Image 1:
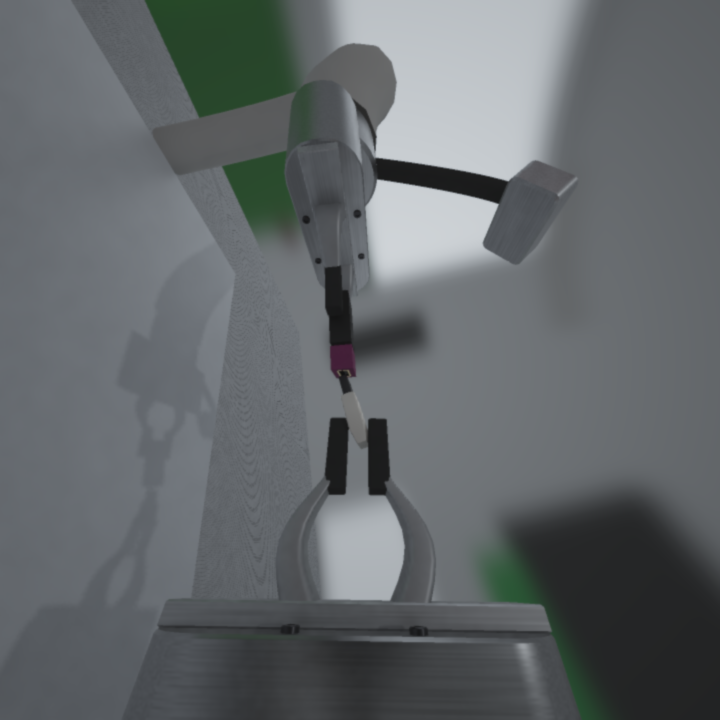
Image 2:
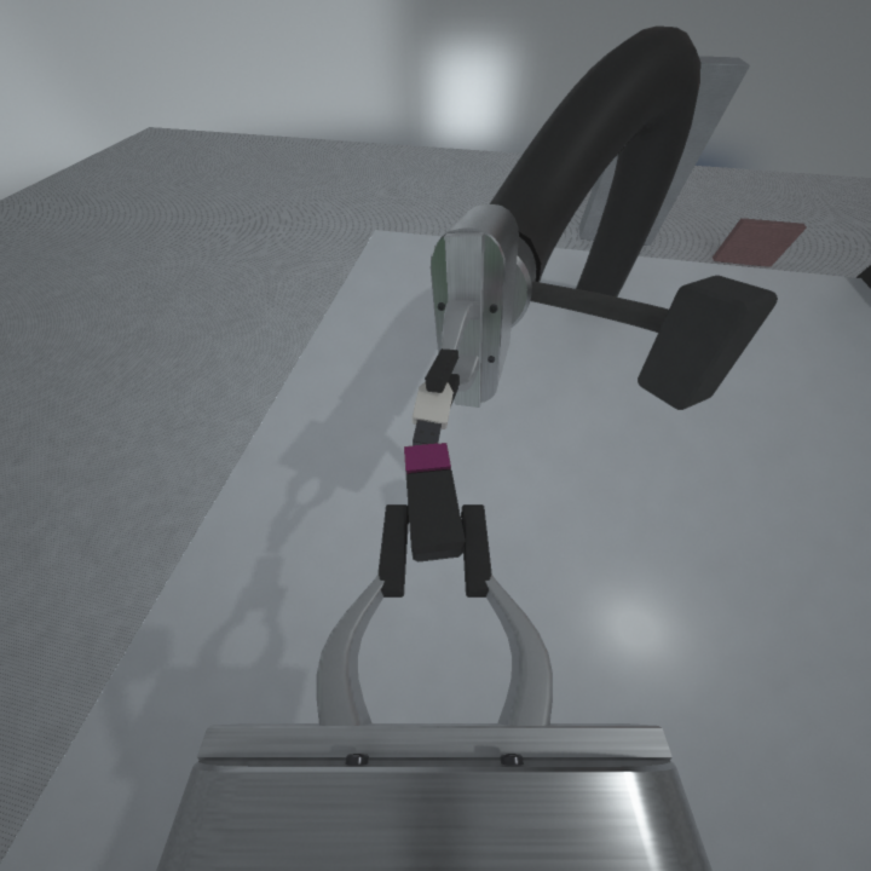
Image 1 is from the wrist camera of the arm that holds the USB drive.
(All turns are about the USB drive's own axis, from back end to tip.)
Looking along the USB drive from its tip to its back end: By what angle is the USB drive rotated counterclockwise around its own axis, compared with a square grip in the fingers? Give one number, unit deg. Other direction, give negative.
-11.2
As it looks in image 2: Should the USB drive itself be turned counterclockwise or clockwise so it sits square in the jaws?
counterclockwise
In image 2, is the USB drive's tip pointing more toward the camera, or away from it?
toward
